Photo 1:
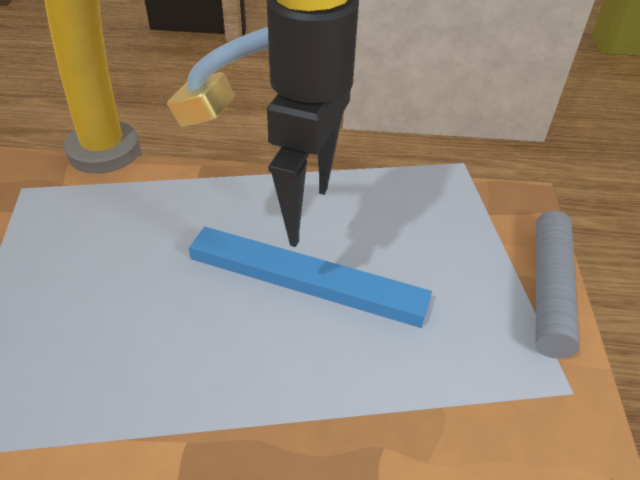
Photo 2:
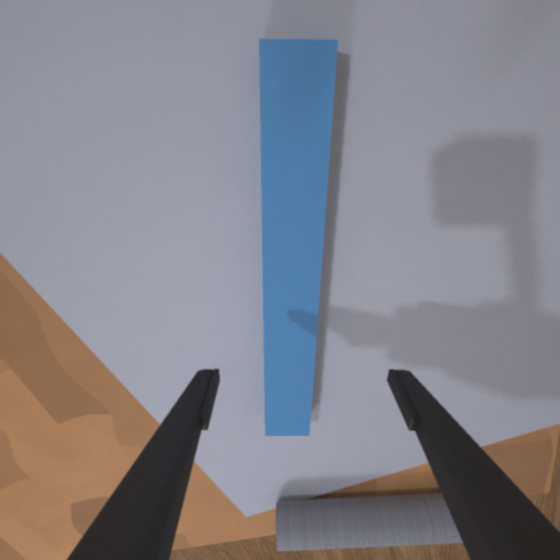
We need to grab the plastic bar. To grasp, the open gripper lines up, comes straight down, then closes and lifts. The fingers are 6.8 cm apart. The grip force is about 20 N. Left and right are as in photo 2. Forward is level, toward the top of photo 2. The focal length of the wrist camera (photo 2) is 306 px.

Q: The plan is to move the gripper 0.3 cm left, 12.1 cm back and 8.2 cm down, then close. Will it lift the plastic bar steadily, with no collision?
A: Yes
